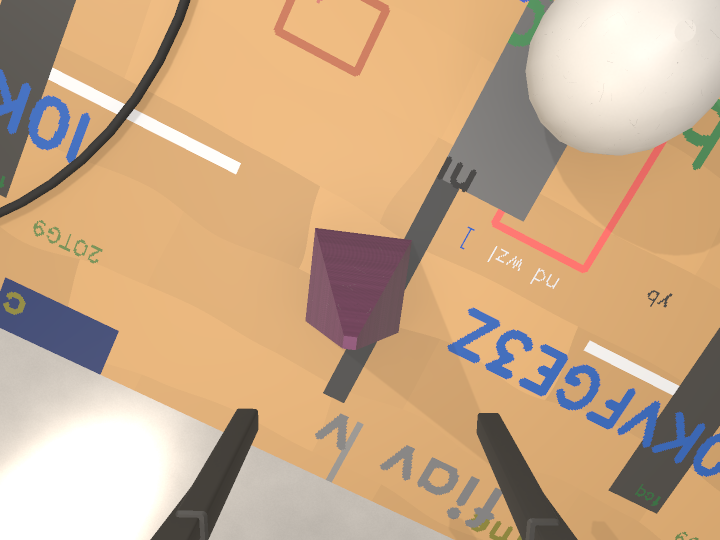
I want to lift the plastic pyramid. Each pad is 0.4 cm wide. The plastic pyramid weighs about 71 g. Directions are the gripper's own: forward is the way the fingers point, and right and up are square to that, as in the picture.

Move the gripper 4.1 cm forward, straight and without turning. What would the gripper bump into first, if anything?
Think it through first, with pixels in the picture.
Path of the gripper's tip: (367, 421) to (367, 365)
Height above the table: 10.7 cm to 6.6 cm
Nothing is in the way.
Answer: Nothing

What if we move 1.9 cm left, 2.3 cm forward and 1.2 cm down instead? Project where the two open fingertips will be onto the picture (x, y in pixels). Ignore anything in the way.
(219, 418) and (402, 422)

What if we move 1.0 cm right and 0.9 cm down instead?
(295, 448) and (511, 452)

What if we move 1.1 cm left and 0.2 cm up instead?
(221, 411) and (439, 415)

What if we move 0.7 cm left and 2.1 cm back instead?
(209, 461) and (466, 466)
